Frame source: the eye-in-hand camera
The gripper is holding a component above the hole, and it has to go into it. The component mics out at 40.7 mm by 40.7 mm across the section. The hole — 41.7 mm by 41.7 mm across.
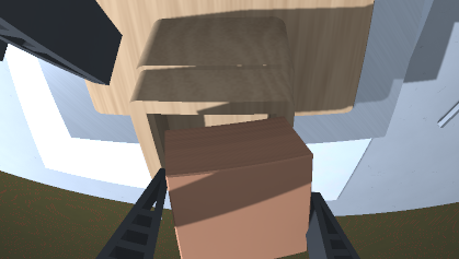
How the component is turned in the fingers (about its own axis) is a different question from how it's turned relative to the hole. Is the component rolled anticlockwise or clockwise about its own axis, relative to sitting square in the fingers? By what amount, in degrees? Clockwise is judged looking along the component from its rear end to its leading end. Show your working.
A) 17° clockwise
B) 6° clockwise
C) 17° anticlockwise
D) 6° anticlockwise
Across its leading end, its midline runs from (173, 178) to (282, 164)
Square in the fingers, that would run from (173, 165) to (280, 176)
So it's rolled about 17° anticlockwise
Answer: C
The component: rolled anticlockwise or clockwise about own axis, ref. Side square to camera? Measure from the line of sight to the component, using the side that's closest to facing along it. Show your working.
Across its leading end, its midline runs from (173, 178) to (282, 164)
Square to the camera, that would run from (175, 186) to (281, 155)
So it's rolled about 11° clockwise
Answer: Clockwise
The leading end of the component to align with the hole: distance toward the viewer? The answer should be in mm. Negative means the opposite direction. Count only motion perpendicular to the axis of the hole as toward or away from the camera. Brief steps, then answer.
Leading end at (228, 172), hole at (214, 154)
Gap along the axis ≈ 11.3 mm
Pushed straight in, it lands at (229, 148)
Its miss has a component of 6.6 px toward the viewer
Scale that way ≈ 1.55 px/mm
Offset = 6.6 / 1.55 = 4.3 mm
Answer: -4.3
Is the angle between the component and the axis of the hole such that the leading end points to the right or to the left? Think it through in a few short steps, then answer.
Leading end at (228, 172)
20 mm back along its center line: (239, 206)
If it were straight, that would be at (227, 220)
The difference has a component of 11.4 px to the right
At about 3.18 px/mm, that's 11.4 / 3.18 = 3.6 mm
Its rear end leans asin(3.6 / 20) = 10° that way, so its leading end points to the left
Answer: Left
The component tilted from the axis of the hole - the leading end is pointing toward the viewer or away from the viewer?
Away
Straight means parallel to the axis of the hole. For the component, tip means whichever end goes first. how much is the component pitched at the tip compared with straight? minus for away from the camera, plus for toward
-22°
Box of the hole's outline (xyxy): [152, 117, 270, 182]
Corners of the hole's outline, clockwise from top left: (152, 117), (270, 117), (267, 182), (170, 181)
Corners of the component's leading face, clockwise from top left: (166, 130), (282, 116), (282, 204), (179, 219)
